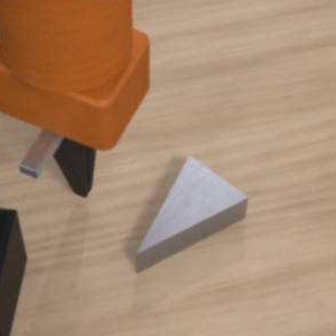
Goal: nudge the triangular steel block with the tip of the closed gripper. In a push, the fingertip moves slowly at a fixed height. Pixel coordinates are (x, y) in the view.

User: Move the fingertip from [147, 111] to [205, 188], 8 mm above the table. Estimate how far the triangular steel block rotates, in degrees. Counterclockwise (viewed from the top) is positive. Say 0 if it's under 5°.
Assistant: -28
